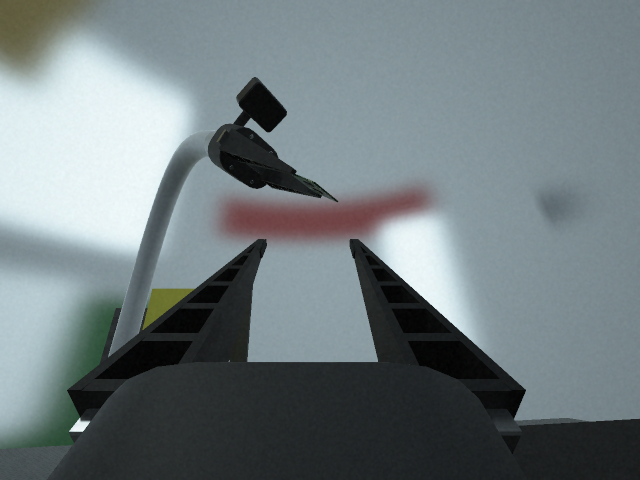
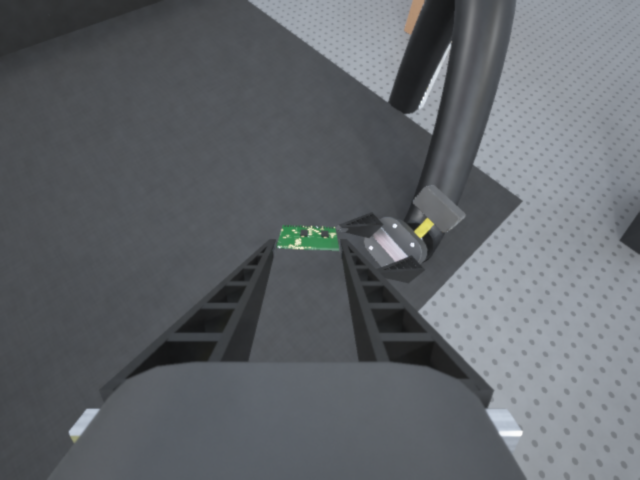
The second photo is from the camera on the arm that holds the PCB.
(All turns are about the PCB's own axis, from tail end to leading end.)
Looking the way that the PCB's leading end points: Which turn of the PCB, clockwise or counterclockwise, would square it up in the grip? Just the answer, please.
Counterclockwise
